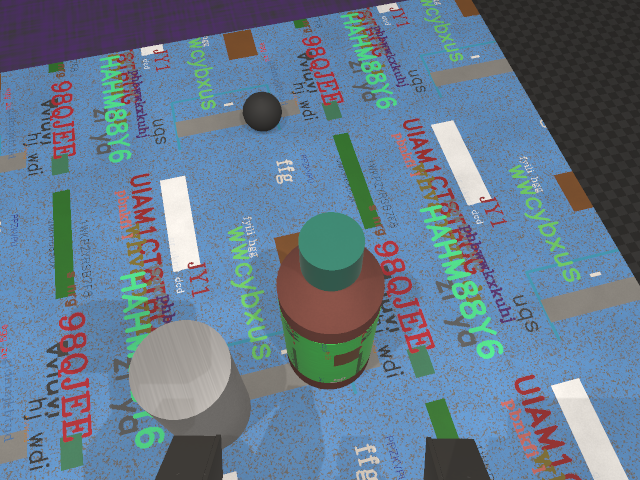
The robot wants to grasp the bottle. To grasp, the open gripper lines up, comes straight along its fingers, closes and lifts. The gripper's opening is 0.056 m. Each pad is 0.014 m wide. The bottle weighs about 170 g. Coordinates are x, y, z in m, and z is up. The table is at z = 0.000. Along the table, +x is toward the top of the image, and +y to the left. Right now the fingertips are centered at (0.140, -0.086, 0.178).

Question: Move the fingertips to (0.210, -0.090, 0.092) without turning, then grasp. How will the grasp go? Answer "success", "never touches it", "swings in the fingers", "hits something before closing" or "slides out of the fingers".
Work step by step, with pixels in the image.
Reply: Open fingertips: (272, 327) and (391, 328)
Their height above the table: 0.092 m
Way in: clear.
The fingers overlap it by 0.008 m from their tips.
They meet a corner or a slope.
That's too steep for friction to hold.
Answer: slides out of the fingers

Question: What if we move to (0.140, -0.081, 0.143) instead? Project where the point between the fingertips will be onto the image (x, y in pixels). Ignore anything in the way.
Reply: (310, 473)

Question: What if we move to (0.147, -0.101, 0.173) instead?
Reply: (375, 432)

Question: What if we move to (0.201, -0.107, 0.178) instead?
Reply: (386, 260)

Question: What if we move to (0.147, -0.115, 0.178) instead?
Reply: (425, 429)

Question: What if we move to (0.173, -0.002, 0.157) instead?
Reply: (75, 361)

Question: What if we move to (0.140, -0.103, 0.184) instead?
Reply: (386, 453)

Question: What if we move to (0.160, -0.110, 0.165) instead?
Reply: (400, 396)

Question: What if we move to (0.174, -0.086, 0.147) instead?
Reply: (322, 369)
